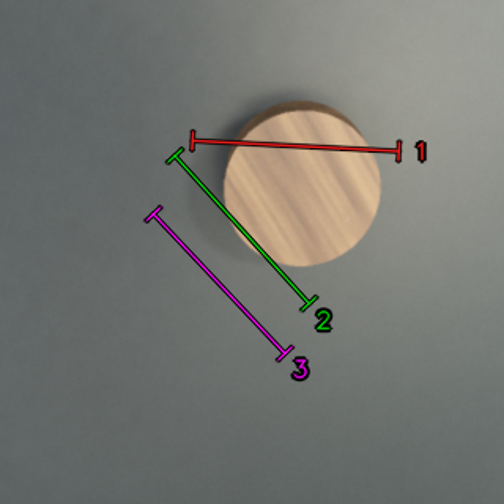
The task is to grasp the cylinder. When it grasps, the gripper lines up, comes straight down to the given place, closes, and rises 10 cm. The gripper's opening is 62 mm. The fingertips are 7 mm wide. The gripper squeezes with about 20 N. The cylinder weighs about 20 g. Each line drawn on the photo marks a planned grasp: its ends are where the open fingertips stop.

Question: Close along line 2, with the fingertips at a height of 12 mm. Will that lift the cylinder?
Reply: No
